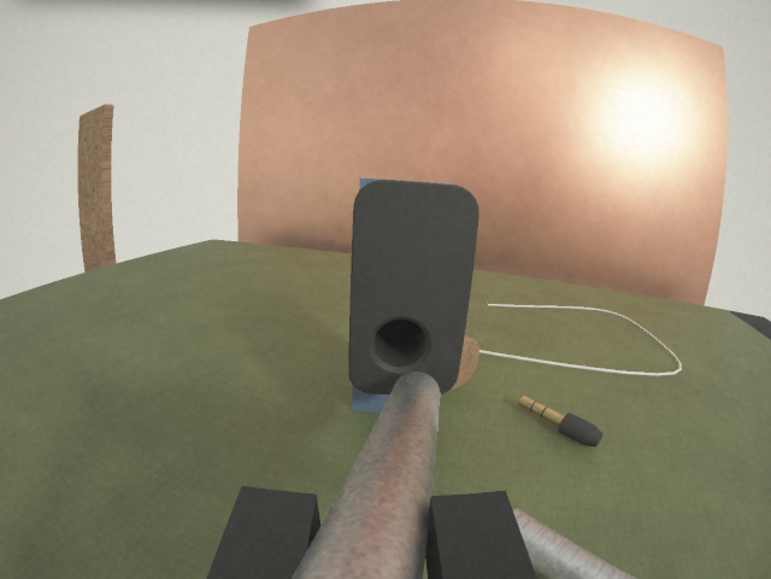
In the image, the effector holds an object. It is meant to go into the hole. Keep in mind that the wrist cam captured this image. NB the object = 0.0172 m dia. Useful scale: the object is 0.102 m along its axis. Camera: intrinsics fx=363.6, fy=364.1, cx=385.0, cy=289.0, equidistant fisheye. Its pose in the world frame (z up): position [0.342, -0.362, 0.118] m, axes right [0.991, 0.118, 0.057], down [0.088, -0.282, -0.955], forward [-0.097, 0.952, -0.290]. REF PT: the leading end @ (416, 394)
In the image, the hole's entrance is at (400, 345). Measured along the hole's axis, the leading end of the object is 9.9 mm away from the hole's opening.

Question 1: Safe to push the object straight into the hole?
No. Tilt the object's back end 8° to the right and 17° further from the camera, pivoting on its leading end. Move the object 3.2 mm to the left and 15.6 mm nearer to the camera. Then slide it straight in.
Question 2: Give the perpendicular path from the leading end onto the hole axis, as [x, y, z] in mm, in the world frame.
[-6.3, -0.9, 14.6]
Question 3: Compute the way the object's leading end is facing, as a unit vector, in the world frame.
[0.06, 0.97, -0.25]
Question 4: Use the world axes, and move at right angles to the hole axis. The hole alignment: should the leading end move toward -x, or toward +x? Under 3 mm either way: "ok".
-x
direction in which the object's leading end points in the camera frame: [0.16, -0.03, 0.99]
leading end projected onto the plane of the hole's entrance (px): (414, 380)
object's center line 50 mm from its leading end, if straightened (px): (433, 500)
